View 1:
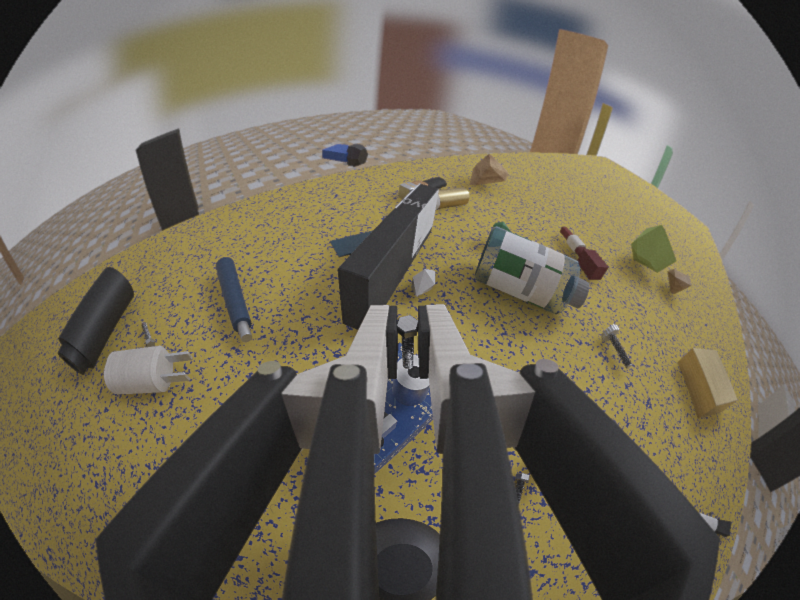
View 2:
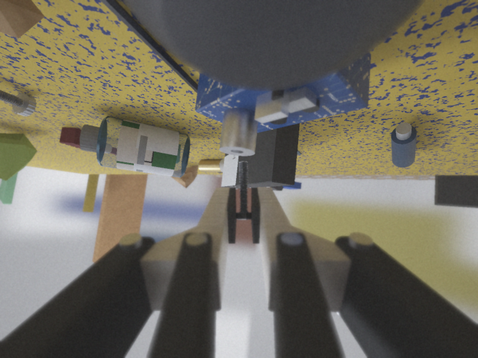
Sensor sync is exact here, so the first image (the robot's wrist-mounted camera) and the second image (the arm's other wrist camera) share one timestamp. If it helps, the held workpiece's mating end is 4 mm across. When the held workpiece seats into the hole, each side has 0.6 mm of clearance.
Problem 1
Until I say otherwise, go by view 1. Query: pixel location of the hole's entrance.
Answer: (414, 371)

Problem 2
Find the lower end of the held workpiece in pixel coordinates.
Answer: (407, 364)

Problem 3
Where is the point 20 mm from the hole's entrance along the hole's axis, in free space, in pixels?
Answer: (423, 340)

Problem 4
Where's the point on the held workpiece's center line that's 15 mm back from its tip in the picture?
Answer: (407, 339)

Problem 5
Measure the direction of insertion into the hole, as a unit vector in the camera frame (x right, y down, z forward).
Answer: [-0.09, 0.69, 0.72]

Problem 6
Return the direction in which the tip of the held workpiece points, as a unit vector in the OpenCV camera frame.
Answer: [0.03, 0.70, 0.72]

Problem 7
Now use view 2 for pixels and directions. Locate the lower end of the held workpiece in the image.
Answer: (243, 162)

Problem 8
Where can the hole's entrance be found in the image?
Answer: (237, 151)

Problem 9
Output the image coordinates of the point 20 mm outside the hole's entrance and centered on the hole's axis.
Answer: (231, 200)

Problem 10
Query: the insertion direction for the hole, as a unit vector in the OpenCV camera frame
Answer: [0.11, -0.99, 0.08]

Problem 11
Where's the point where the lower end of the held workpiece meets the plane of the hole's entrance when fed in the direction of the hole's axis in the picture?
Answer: (244, 152)

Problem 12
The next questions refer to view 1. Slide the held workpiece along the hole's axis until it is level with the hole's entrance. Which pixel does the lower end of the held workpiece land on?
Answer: (406, 370)

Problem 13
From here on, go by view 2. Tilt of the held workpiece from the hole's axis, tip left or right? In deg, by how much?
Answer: 7° left

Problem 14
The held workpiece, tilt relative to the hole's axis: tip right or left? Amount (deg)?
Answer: 7° left

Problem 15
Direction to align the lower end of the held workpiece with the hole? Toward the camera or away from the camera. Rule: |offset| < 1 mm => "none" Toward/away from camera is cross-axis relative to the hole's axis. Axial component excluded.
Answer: none
